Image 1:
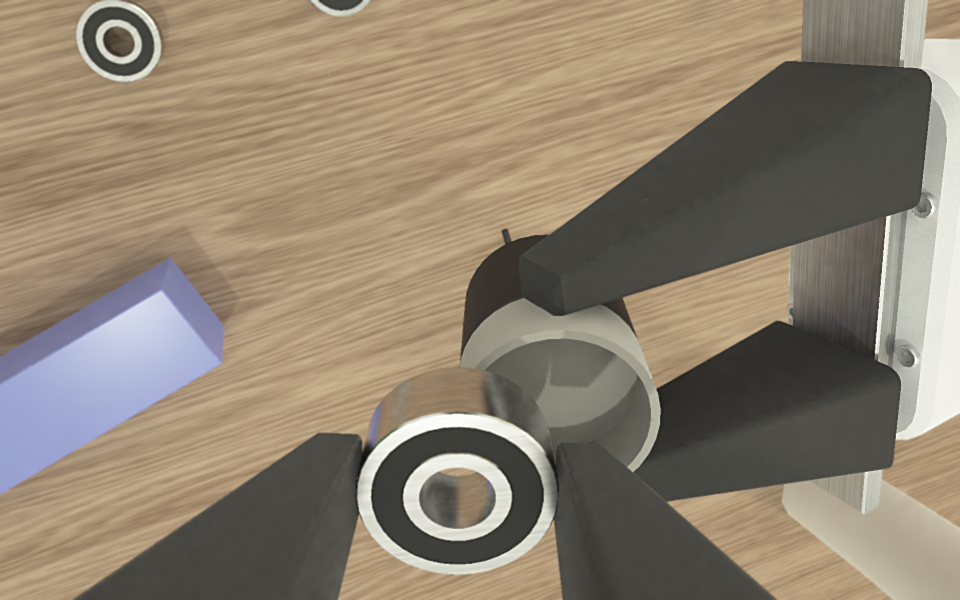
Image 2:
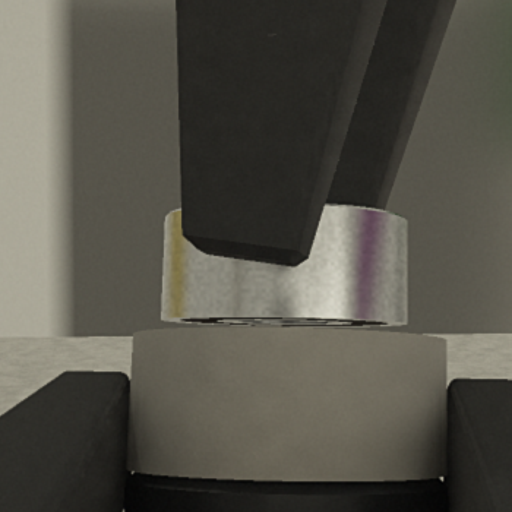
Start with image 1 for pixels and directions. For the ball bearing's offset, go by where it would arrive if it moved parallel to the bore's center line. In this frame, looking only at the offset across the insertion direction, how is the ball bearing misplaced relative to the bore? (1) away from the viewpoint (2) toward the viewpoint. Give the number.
1
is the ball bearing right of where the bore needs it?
no
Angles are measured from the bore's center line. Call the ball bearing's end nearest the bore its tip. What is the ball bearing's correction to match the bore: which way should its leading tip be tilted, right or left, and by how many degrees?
Right, 2 degrees
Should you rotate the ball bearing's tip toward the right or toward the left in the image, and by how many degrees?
Toward the right, 2°
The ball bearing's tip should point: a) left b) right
b
